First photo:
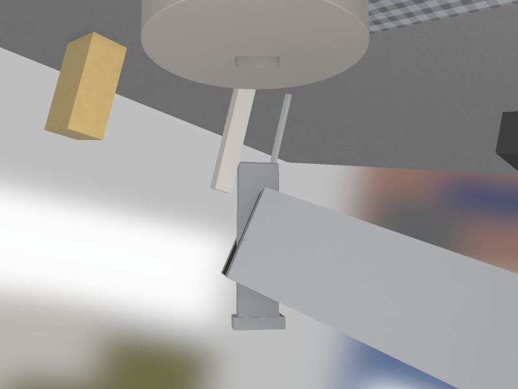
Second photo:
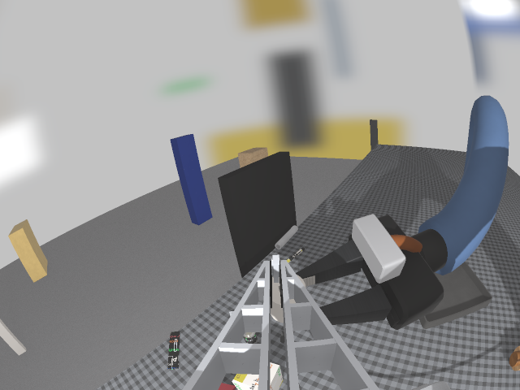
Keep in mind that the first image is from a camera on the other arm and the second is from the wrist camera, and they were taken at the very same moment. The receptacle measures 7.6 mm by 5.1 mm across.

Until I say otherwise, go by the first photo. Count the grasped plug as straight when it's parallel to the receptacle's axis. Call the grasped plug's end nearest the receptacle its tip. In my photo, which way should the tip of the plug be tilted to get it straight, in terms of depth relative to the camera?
Toward the camera
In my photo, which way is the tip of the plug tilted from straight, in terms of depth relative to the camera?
Away from the camera
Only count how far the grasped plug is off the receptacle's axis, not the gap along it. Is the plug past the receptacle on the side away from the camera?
Yes
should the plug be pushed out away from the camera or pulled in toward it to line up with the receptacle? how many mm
pulled in toward the camera, 4 mm
